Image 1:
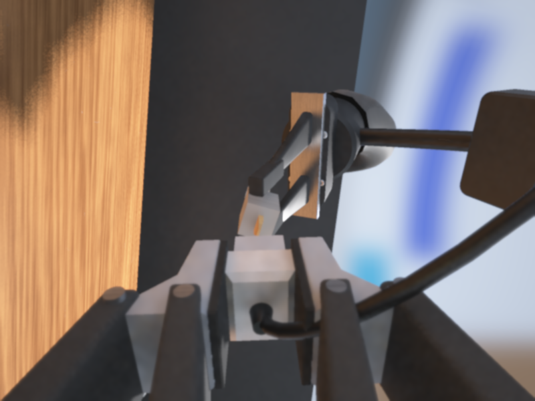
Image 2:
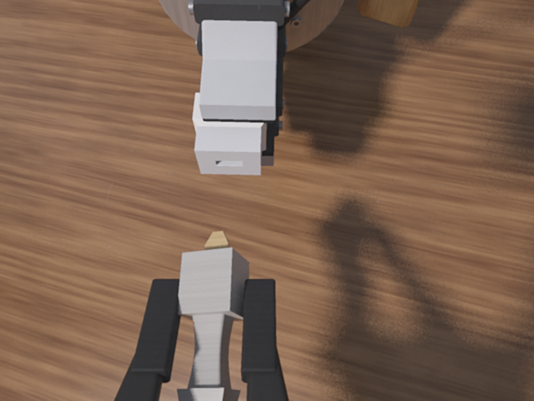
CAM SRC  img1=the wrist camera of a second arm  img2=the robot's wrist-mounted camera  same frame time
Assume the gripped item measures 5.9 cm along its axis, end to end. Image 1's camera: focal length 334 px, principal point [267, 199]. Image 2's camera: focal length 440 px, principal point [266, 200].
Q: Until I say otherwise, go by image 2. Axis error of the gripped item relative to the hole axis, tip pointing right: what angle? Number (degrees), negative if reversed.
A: -1.2

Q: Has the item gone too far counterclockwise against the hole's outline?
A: Yes

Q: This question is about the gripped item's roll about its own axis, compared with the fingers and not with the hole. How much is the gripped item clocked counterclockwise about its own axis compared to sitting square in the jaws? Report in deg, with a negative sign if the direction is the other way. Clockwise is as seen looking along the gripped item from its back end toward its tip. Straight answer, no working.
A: 17.9

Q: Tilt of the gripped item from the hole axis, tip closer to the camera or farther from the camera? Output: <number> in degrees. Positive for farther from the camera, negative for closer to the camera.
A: 0.9

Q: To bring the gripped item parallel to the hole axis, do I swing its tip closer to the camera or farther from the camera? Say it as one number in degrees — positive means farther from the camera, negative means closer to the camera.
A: -0.9

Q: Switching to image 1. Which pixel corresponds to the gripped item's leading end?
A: [258, 232]

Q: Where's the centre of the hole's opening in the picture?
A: [259, 263]

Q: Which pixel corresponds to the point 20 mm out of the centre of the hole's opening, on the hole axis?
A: [259, 234]

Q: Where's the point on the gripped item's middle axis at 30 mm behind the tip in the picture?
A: [258, 202]

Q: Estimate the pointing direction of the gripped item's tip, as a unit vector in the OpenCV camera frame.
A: [0.02, 0.41, -0.91]

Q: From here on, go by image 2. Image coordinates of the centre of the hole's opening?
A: [229, 163]

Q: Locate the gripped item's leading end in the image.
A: [218, 232]

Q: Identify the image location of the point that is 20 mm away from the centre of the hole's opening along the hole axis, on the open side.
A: [225, 217]

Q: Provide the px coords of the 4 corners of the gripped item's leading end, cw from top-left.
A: [212, 232], [222, 230], [223, 232], [214, 233]

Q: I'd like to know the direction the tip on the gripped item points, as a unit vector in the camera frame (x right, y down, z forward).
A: [0.00, -0.90, 0.43]

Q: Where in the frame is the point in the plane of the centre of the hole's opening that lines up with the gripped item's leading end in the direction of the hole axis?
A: [223, 163]

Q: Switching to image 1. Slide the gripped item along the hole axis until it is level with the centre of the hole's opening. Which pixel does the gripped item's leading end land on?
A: [259, 267]
